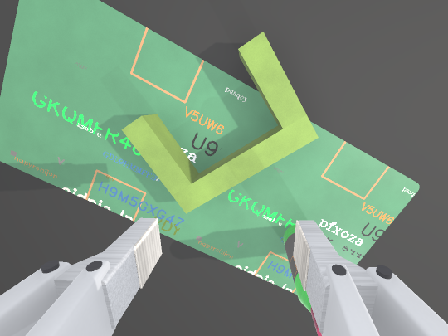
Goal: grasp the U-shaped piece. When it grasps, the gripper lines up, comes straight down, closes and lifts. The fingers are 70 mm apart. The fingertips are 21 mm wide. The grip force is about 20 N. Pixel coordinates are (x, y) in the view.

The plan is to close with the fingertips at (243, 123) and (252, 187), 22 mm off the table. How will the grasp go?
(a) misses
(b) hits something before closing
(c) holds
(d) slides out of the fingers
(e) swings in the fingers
c
